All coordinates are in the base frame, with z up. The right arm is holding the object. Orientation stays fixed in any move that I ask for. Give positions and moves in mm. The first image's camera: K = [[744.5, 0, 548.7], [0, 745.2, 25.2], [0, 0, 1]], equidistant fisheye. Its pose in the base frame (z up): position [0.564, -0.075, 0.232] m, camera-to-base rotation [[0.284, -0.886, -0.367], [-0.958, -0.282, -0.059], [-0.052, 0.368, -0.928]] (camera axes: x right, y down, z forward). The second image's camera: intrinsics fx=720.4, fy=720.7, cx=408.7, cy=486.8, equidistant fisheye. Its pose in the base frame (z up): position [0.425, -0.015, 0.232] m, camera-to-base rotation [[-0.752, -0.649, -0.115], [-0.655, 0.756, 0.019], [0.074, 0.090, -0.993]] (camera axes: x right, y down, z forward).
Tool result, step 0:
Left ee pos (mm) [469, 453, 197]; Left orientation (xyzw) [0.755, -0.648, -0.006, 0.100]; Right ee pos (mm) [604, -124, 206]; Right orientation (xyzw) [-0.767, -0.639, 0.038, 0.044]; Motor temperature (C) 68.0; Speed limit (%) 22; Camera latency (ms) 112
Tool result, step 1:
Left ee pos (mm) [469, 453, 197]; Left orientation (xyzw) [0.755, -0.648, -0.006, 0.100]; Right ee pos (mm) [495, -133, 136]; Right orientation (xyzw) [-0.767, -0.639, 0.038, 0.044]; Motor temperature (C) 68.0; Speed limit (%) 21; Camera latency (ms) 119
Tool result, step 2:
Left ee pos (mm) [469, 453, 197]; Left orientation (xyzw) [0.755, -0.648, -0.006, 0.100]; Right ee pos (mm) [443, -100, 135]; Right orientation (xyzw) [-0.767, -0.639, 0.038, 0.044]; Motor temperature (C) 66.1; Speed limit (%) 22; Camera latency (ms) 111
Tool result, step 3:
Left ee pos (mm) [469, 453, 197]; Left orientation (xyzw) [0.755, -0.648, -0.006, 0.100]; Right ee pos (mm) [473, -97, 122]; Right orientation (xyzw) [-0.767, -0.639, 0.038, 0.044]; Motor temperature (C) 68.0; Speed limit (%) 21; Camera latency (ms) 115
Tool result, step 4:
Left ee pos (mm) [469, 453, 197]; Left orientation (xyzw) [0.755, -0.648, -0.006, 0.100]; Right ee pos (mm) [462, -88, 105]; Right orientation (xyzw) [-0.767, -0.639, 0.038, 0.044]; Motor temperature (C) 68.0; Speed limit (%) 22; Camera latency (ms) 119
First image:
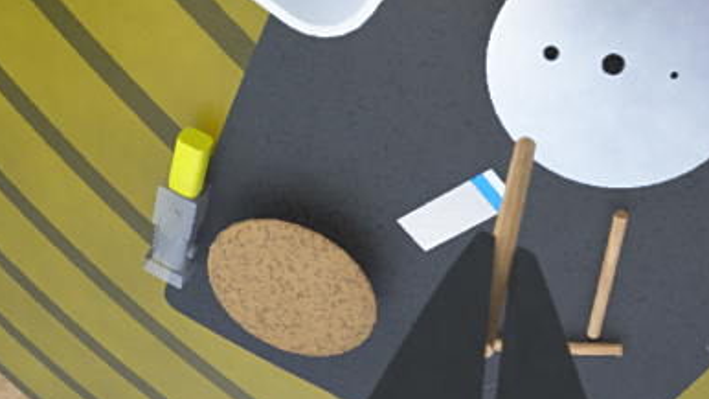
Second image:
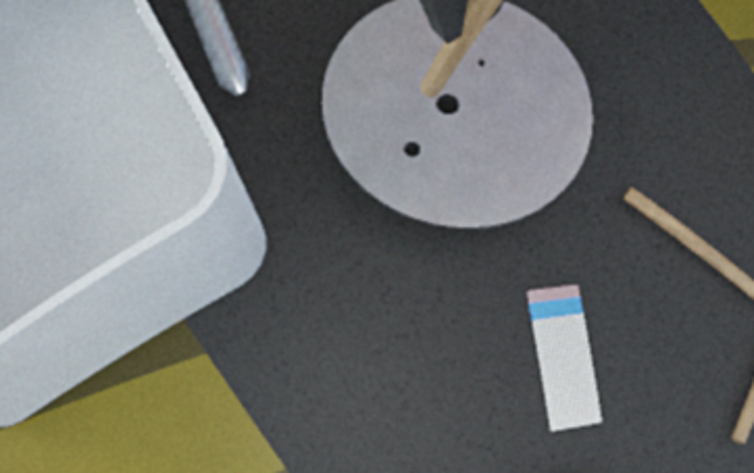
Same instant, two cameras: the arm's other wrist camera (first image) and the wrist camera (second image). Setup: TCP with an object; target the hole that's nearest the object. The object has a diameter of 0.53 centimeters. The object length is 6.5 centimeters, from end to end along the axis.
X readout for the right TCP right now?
462
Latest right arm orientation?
[-0.767, -0.639, 0.038, 0.044]
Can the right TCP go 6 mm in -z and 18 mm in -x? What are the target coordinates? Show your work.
Now at [462, -88, 105]
Move by [-18, 0, -6]
x: 462 - 18 = 444
y: -88 + 0 = -88
z: 105 - 6 = 99
Final answer: [444, -88, 99]
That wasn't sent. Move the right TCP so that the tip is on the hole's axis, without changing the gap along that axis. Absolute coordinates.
[465, -91, 105]
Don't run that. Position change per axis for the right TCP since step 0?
[-142, 36, -101]
